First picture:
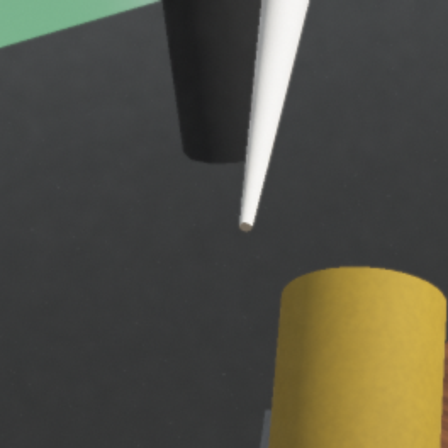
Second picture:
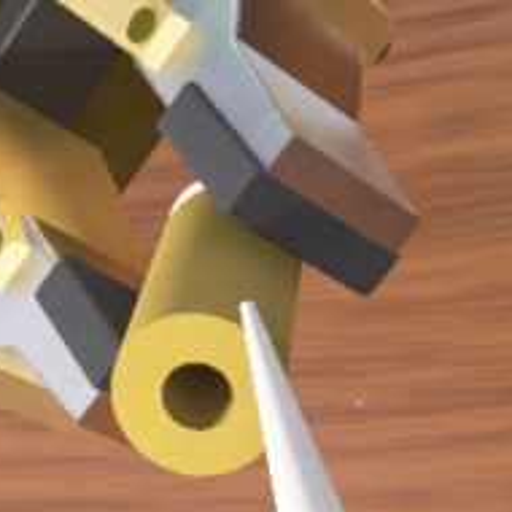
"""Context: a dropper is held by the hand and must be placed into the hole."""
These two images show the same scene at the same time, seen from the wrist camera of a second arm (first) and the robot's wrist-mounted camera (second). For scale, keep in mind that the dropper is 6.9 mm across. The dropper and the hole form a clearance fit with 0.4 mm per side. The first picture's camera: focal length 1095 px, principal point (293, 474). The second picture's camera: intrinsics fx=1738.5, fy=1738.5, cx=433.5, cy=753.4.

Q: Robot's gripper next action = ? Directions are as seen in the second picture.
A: Swing the dropper's rear end 15° left and 8° toward the camera, pivoting on its tip. Move the dropper 3.0 mm left and 13.5 mm away from the camera. Then push it straight in.
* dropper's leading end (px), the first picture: (245, 226)
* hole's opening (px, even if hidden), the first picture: (363, 302)
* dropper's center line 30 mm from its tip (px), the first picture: (276, 50)
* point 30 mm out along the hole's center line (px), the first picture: (379, 66)
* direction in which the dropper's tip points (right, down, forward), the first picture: [-0.11, 0.85, -0.51]
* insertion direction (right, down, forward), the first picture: [-0.08, 0.97, -0.25]
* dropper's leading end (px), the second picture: (248, 306)
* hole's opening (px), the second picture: (197, 396)
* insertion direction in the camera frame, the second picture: [-0.02, -0.55, 0.84]
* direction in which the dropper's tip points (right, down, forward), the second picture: [-0.23, -0.69, 0.69]
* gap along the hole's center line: 7.1 mm
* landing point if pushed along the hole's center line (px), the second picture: (252, 283)
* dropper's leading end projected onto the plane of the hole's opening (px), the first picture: (240, 285)
